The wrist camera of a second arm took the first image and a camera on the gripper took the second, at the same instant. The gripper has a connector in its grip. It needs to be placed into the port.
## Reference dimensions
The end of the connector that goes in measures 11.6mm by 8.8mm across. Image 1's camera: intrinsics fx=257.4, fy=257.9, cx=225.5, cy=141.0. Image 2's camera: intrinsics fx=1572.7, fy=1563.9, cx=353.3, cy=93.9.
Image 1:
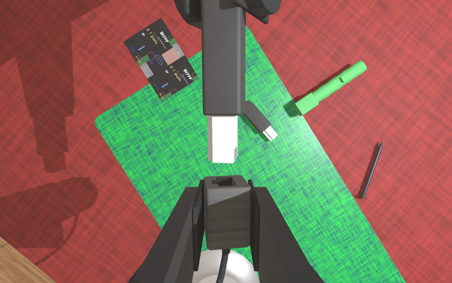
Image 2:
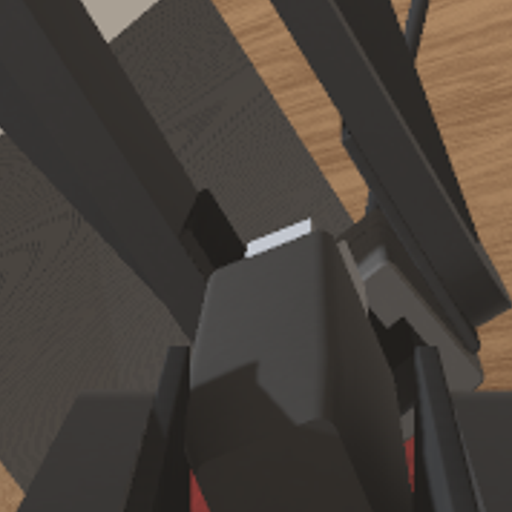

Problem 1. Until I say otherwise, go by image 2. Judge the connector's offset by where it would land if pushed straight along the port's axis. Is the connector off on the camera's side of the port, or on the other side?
the camera's side
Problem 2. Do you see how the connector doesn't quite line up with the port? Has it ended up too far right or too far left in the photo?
It's ended up too far left.
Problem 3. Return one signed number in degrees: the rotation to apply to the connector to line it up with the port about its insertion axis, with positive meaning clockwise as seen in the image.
-16
